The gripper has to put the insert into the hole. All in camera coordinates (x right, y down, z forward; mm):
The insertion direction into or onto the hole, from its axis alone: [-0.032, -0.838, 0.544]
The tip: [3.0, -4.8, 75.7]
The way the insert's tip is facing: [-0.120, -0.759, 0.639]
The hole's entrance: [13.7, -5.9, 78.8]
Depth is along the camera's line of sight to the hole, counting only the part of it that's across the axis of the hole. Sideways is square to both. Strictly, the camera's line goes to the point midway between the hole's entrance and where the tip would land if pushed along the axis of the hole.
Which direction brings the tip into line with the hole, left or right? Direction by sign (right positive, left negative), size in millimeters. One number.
10

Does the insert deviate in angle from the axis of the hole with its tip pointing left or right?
Left

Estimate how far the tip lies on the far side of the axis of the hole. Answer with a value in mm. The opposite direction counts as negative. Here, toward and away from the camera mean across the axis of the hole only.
-4

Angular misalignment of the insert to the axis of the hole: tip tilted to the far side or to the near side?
Far side
